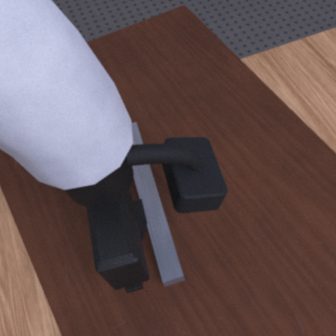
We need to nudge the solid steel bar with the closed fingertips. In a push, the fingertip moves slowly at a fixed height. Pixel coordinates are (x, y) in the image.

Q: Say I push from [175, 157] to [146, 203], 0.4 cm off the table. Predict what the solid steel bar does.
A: It slides along with almost no turn.
